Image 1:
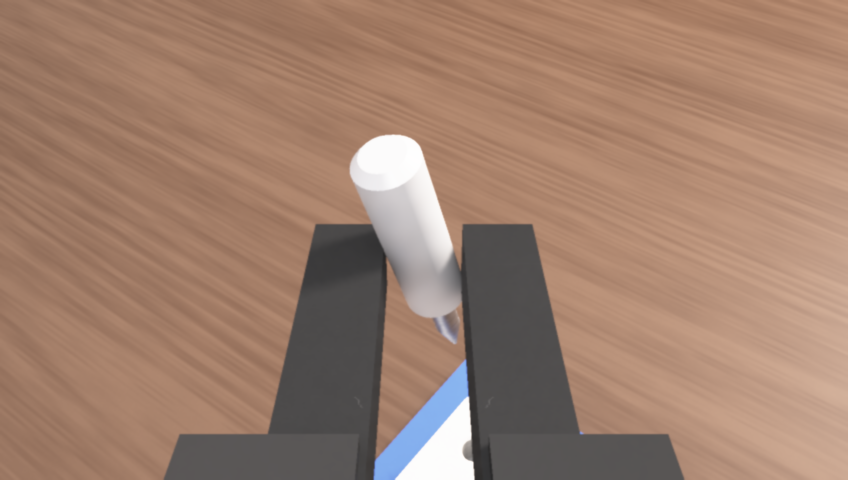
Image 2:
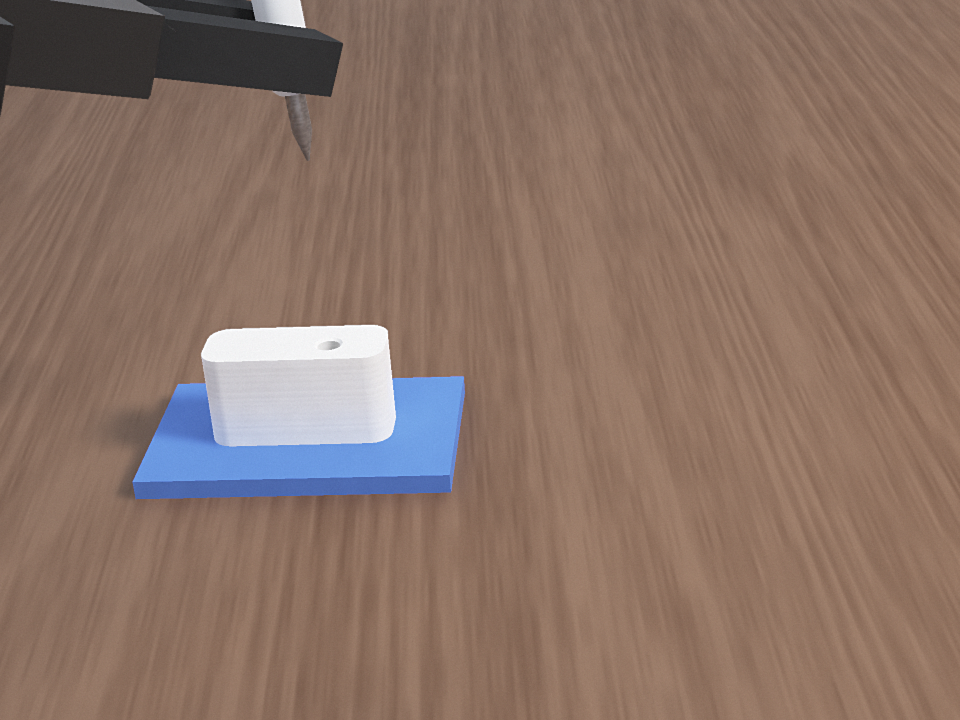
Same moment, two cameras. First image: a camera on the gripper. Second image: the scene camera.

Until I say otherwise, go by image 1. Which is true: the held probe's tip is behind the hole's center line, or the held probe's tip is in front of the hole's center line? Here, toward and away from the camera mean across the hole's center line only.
Behind
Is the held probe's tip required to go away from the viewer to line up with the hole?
No
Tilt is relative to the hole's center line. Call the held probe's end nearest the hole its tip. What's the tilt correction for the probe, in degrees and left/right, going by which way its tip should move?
9° left
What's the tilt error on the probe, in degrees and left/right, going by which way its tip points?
9° right
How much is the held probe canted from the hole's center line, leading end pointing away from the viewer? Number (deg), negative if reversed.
0
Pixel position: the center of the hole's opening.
(473, 449)
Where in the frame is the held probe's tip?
(455, 342)
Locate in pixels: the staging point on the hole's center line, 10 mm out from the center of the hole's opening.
(472, 434)
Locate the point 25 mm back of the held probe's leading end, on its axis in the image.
(431, 282)
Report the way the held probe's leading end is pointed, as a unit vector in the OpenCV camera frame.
[0.22, 0.60, 0.77]
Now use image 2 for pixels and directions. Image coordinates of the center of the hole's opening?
(328, 343)
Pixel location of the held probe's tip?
(308, 160)
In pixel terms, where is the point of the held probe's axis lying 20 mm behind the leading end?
(294, 90)
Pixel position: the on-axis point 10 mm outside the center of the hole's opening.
(324, 313)
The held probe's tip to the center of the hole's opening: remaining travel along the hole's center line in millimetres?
55.7 mm
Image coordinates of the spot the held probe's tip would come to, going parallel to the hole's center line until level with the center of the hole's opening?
(328, 338)
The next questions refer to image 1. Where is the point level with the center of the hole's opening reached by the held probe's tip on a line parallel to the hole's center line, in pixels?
(462, 443)
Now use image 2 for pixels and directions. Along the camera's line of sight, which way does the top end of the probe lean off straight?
Away from the camera
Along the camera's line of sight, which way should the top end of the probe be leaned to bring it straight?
Toward the camera
